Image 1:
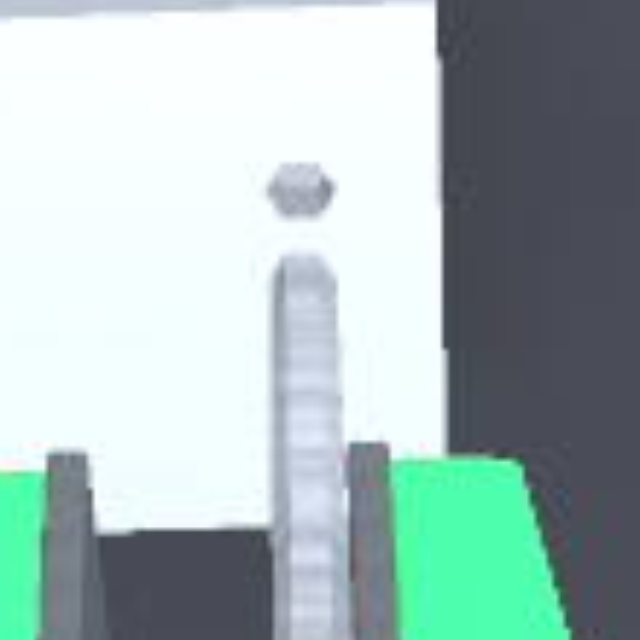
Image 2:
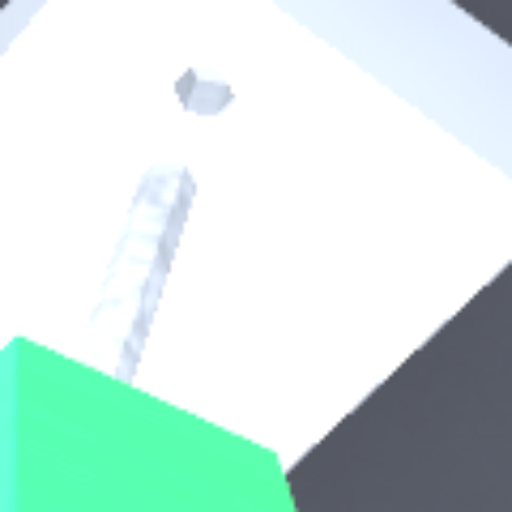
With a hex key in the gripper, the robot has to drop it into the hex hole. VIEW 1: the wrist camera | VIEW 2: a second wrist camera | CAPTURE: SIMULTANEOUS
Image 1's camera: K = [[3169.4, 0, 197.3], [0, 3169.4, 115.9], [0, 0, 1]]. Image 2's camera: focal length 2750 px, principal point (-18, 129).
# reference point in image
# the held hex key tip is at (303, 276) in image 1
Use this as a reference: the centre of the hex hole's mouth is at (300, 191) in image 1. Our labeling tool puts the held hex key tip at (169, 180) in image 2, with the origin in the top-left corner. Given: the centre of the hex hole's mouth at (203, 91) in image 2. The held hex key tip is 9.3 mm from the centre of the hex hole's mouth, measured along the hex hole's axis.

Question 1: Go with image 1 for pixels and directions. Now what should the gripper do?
It's lined up and straight, so push it straight in.
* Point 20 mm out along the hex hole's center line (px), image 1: (306, 395)
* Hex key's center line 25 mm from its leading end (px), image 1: (311, 575)
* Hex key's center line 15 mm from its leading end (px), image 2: (110, 349)
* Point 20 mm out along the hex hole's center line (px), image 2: (130, 300)
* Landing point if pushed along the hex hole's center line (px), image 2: (201, 89)
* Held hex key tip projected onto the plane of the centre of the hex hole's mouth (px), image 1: (300, 188)
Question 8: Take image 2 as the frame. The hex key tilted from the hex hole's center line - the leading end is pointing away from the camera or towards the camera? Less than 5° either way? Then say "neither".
neither
